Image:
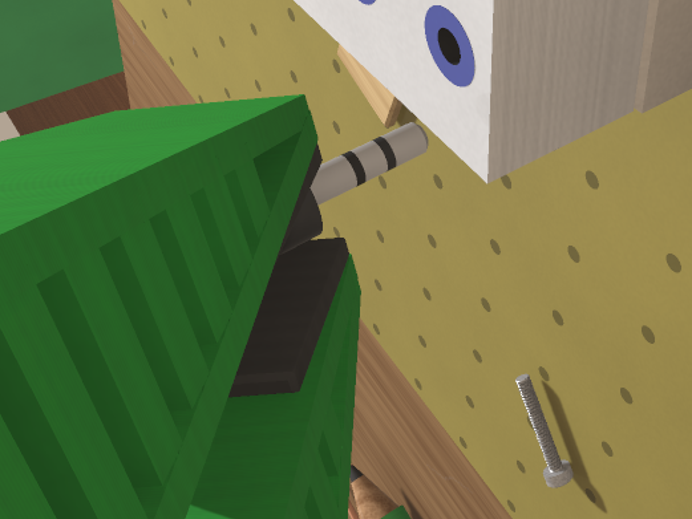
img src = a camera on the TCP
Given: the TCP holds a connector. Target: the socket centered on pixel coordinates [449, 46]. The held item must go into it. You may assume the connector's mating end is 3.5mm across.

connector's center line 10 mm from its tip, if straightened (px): (336, 173)
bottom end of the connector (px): (421, 135)
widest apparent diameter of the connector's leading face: 23 px
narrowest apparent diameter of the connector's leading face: 9 px
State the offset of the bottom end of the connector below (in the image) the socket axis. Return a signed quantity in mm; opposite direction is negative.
7.4
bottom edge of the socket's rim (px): (457, 64)
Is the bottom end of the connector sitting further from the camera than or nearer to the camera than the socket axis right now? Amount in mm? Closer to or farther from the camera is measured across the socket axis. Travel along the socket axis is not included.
4.7 mm further
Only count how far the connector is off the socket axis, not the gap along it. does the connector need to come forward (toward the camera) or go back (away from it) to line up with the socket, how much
forward, 4.7 mm
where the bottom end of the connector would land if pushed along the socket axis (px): (458, 119)
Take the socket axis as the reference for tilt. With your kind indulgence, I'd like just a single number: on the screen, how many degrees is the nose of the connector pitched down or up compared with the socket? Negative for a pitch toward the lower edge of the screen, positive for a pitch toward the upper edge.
+2°
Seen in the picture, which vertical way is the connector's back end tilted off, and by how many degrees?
Down, 2°
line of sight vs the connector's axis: 68°
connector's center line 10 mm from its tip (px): (336, 176)
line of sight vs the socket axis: 63°
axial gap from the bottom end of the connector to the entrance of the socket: 4.6 mm
